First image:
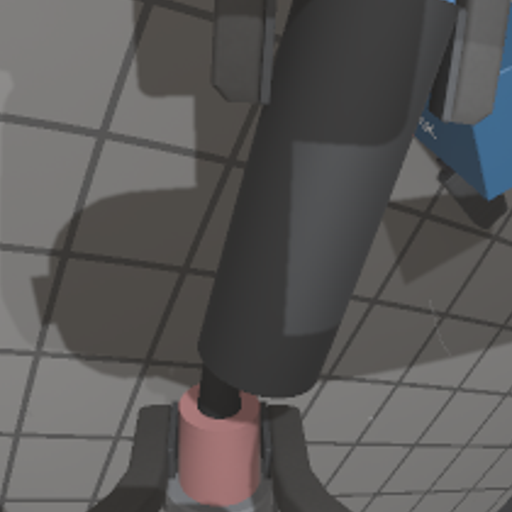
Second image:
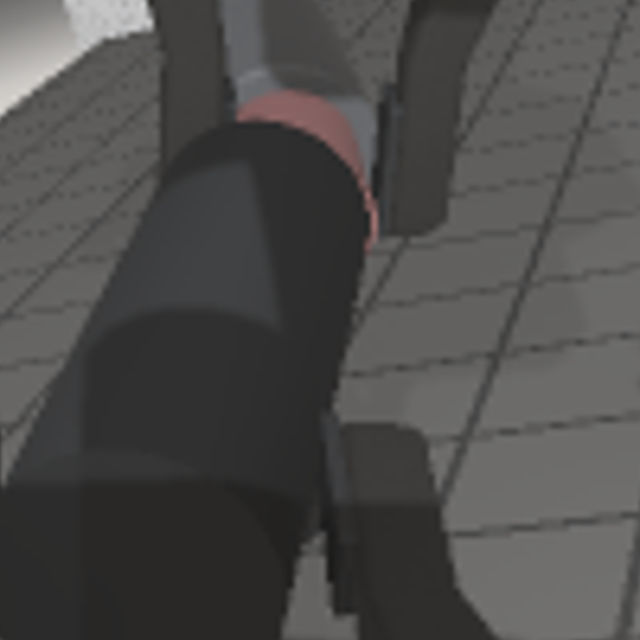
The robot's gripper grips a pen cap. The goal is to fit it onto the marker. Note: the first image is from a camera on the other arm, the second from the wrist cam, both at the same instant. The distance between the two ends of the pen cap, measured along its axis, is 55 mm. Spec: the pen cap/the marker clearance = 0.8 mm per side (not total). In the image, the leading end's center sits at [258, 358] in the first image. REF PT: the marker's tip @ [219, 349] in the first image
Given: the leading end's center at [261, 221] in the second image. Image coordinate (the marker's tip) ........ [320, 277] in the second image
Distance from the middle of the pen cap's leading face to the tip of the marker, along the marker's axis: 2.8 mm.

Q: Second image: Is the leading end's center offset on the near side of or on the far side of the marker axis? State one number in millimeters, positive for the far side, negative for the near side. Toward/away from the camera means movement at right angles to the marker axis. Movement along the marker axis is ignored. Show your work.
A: The second image: leading end at [261, 221], marker at [320, 277]
The first image: leading end at [258, 358], marker at [219, 349]
Let g be the gap along the axis, d the offset away from the second image's camera, and s the offset to the right in the second image
s ≈ -3.6 mm
In the second image it looks -5.8 mm out along the axis: 0.44 g + 0.9 d + 0.02 s = -5.8
In the first image it looks -1.3 mm out along the axis: 0.82 g + 0.55 d - 0.16 s = -1.3
Solving: g = 2.9 mm, d = -7.8 mm
=> -7.8
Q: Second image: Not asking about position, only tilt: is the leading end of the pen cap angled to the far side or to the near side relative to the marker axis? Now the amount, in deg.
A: 4 degrees to the far side
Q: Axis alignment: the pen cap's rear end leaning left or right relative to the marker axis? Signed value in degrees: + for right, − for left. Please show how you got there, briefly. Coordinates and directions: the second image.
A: Leading end at [261, 221]
50 mm back along its center line: [143, 546]
If it were straight, that would be at [341, 561]
The difference has a component of 186.8 px left
At about 17.02 px/mm, that's 186.8 / 17.02 = 11.0 mm
Its rear end leans asin(11.0 / 50) = 13° that way, so its leading end points right
=> -13
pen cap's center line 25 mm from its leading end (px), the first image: [310, 202]
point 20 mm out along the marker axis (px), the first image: [219, 230]
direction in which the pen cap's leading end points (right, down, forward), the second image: [0.17, -0.49, 0.85]
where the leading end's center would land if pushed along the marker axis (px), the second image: [258, 208]
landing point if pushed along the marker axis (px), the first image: [257, 374]
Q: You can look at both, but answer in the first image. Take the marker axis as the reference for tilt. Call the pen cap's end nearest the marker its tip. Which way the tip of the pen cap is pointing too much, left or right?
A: It points too much to the left.
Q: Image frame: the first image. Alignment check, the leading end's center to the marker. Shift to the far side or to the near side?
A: far side
